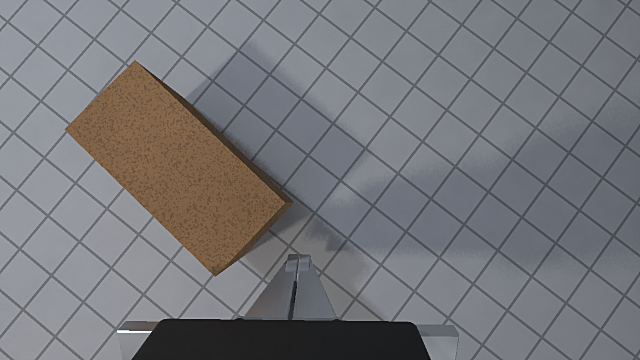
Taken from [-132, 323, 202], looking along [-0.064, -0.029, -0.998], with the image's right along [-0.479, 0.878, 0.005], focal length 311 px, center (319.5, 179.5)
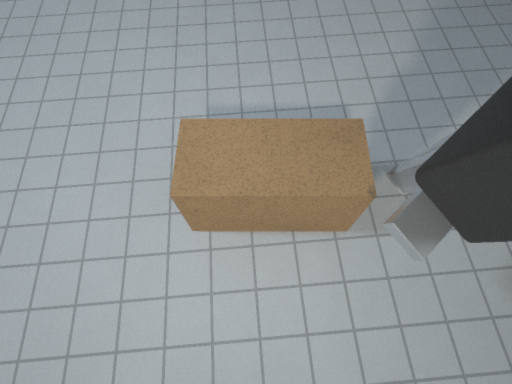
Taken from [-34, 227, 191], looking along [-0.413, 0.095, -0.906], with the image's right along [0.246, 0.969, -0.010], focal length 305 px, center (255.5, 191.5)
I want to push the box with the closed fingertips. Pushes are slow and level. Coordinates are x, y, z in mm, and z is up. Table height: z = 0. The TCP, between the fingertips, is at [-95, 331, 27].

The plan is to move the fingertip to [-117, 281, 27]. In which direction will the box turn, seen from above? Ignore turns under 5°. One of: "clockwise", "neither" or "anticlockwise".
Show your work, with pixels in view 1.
The push goes from [299, 266] to [241, 189].
In view 1, it goes mostly up.
The center of mass is at [197, 171].
The push's line passes right of the center of mass.
Pushing up, right of the center of mass, turns it counterclockwise.
Answer: anticlockwise

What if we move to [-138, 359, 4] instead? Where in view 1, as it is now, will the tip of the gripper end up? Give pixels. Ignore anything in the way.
[373, 220]

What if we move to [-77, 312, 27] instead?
[254, 279]

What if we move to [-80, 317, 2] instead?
[270, 270]

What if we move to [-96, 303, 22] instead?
[257, 239]

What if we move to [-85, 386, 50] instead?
[388, 354]
